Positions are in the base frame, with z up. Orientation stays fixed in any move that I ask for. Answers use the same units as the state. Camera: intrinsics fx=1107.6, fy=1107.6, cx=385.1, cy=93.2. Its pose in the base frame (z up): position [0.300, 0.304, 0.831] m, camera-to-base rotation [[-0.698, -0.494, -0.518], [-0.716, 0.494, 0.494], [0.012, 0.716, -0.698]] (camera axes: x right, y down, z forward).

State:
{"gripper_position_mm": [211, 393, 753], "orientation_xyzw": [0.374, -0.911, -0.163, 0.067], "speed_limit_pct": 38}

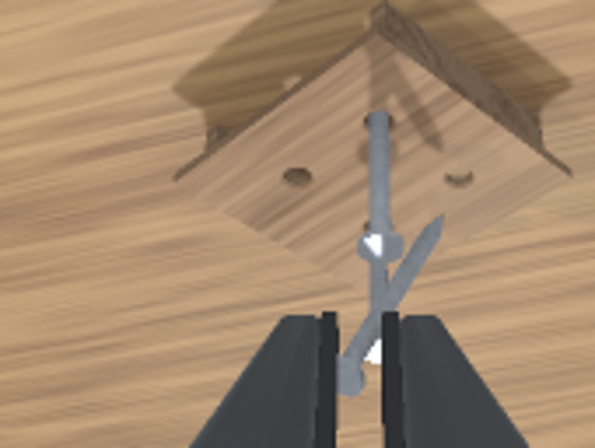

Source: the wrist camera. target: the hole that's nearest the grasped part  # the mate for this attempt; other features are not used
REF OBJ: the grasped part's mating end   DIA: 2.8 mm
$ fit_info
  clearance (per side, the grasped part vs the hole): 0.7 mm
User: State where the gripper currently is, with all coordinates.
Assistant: [211, 393, 753]
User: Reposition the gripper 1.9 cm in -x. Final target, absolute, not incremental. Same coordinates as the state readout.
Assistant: [192, 393, 753]
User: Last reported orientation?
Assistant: [0.374, -0.911, -0.163, 0.067]
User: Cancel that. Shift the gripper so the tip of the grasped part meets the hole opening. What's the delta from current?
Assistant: [-2, -2, -7]
